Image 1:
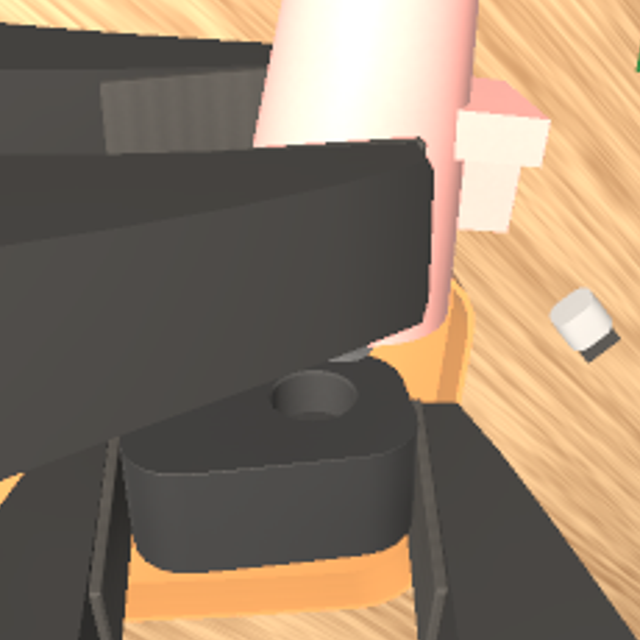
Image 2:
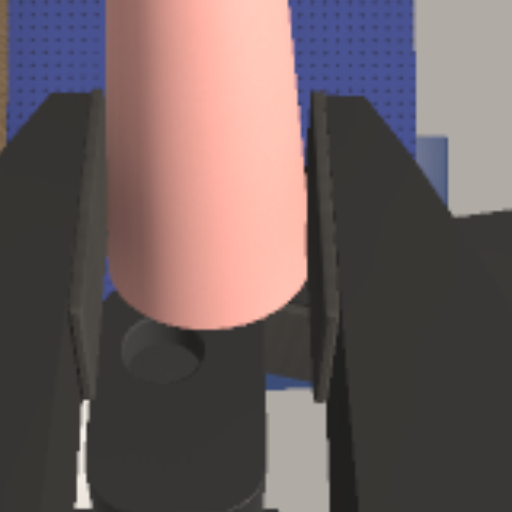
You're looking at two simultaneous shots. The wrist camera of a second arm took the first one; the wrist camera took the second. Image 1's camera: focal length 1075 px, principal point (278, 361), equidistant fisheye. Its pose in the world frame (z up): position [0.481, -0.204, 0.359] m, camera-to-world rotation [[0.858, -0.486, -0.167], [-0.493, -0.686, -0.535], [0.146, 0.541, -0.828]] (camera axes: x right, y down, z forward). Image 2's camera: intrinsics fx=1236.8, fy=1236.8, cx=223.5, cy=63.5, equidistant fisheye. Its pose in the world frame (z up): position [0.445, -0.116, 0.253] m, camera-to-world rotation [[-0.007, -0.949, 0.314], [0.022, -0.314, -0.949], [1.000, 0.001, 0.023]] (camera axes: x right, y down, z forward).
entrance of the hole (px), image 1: (313, 394)
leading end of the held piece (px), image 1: (330, 340)
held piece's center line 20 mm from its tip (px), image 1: (355, 180)
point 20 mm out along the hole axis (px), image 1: (311, 255)
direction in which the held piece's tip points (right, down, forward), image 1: [-0.11, 0.86, 0.49]
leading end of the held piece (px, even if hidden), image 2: (211, 290)
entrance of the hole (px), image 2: (163, 349)
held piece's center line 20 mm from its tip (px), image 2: (205, 171)
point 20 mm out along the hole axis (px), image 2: (158, 259)
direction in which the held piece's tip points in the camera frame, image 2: [0.03, 0.82, 0.57]
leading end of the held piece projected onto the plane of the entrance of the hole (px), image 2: (211, 342)
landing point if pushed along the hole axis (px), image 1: (330, 423)
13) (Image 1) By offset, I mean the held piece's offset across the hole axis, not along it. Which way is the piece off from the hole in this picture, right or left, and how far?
Right, 2.2 mm
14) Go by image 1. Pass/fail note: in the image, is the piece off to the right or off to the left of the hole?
Off to the right
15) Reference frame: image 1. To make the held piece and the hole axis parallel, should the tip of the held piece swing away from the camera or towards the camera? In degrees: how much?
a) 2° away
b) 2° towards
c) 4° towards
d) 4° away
d
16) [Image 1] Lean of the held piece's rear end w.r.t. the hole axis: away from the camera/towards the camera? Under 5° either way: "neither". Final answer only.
neither
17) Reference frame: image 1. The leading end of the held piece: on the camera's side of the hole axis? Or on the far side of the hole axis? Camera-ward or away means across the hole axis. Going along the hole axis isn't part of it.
camera's side
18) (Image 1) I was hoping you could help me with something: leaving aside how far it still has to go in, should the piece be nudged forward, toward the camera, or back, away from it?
back
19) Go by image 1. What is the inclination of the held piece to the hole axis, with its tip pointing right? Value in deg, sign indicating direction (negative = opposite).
-8
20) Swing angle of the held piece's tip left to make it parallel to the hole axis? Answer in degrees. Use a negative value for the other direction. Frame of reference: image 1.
-8
